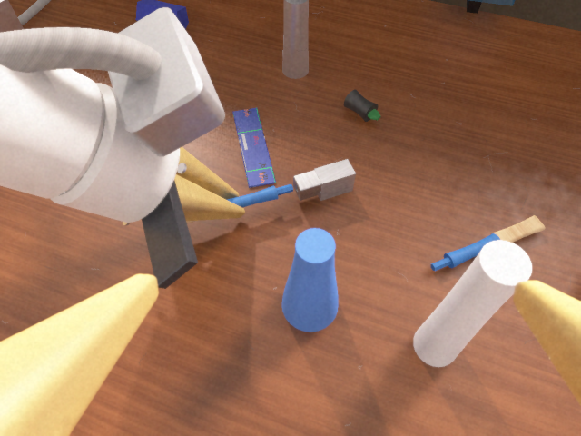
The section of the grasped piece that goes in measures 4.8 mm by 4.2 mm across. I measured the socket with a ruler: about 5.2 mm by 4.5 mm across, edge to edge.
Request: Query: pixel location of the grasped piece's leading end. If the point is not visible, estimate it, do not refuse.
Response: (292,187)
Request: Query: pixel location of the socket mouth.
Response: (296,188)
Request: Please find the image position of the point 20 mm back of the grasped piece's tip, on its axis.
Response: (261,196)
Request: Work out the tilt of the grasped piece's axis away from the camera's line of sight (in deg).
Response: 77
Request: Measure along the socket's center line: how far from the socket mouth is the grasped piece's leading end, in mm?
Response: 2.6 mm
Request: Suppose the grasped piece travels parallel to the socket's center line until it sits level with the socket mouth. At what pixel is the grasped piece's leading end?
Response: (296,186)
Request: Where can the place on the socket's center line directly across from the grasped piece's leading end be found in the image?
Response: (292,189)
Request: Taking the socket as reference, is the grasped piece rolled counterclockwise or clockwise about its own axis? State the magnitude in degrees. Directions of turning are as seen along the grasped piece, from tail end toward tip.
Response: Unclear from this view: somewhere between 12° clockwise and 48° counterclockwise. A closer look or another angle would help.
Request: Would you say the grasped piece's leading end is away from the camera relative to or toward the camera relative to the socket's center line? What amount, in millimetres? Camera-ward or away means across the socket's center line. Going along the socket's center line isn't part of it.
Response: Unclear from this view: probably between 9.0 mm toward and 3.0 mm away. A closer look or another angle would help.
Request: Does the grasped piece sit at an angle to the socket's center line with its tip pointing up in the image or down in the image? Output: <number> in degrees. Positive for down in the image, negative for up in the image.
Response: 1
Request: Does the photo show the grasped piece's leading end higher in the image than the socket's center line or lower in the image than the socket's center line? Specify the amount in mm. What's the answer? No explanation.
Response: 1.3 mm higher
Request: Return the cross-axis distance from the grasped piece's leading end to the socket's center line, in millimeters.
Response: 1.3
